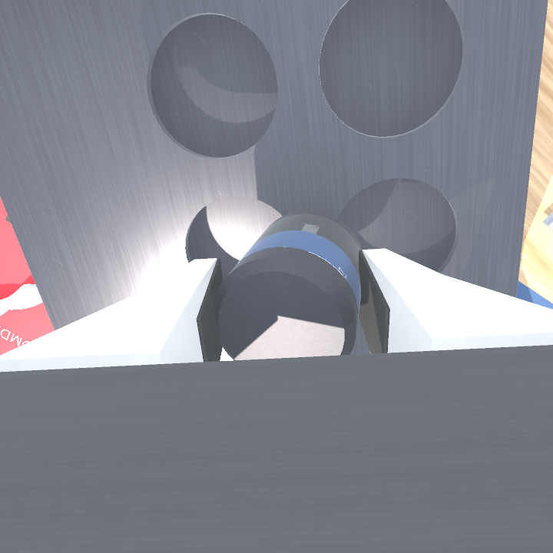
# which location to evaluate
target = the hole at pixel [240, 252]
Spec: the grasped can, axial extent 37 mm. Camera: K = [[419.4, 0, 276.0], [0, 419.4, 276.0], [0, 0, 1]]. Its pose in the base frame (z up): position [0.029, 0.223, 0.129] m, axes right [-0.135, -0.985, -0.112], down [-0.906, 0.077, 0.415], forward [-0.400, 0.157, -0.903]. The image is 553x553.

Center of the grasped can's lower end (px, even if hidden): [310, 260]
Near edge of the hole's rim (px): [255, 199]
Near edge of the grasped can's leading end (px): [325, 218]
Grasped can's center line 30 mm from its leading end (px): [287, 313]
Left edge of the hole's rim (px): [186, 235]
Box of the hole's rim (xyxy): [185, 196, 297, 302]
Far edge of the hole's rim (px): [227, 300]
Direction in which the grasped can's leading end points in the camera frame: [0.23, -0.40, 0.89]
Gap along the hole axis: 8.3 mm
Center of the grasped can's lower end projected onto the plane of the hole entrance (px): [311, 249]
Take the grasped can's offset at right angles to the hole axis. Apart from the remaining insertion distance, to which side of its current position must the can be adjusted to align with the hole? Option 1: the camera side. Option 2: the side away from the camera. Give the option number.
2
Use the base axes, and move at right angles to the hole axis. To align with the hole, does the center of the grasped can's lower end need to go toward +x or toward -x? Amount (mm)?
+x, 1.0 mm
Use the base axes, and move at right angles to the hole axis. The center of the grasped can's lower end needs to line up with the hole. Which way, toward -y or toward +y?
+y
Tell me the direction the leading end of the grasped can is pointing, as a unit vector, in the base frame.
[-0.03, -0.12, -0.99]
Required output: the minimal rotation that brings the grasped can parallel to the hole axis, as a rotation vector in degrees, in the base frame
[7, -1, 0]
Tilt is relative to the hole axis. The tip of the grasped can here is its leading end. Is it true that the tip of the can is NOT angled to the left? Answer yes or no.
yes
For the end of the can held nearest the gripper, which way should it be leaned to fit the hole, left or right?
right
